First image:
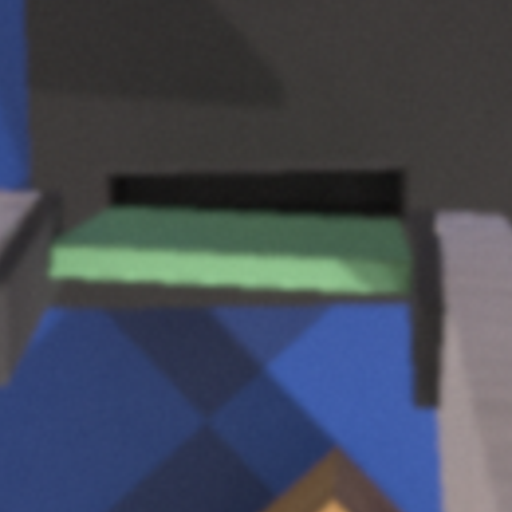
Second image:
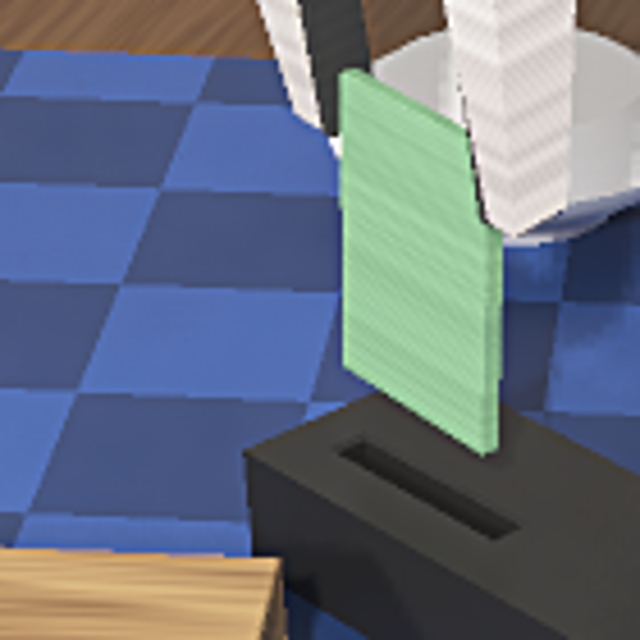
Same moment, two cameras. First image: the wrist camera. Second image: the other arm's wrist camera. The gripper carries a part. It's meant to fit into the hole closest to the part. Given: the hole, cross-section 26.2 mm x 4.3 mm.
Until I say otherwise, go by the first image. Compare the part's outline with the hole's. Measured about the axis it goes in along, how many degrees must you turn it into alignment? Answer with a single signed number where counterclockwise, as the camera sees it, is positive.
+3.8 degrees
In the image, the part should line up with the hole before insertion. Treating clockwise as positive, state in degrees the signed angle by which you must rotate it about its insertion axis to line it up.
-3.8°
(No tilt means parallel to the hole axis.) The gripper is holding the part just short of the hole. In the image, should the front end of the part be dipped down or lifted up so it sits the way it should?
up
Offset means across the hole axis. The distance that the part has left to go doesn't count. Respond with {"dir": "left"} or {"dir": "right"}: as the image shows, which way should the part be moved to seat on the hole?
{"dir": "left"}
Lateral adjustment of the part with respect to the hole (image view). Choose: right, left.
Left
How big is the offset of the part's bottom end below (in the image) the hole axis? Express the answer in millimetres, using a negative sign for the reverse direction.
1.5
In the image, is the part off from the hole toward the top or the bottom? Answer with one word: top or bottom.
bottom
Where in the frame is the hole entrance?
(252, 195)
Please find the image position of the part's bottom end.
(253, 226)
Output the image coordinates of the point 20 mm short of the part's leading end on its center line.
(239, 250)
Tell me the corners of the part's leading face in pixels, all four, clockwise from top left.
(111, 207), (398, 221), (397, 246), (110, 232)
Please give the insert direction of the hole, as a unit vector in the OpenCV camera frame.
[0.10, -0.13, 0.99]
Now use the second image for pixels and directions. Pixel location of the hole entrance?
(427, 485)
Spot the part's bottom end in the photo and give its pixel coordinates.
(419, 408)
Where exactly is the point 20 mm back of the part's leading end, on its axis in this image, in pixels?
(420, 227)
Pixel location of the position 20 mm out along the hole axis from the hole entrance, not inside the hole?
(421, 313)
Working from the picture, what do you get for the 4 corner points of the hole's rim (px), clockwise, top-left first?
(335, 448), (364, 435), (523, 523), (494, 537)
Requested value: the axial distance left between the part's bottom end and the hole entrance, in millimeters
10.1
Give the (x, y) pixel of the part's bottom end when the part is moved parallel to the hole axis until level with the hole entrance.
(422, 492)
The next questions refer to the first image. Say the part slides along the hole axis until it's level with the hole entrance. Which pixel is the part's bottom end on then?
(261, 212)
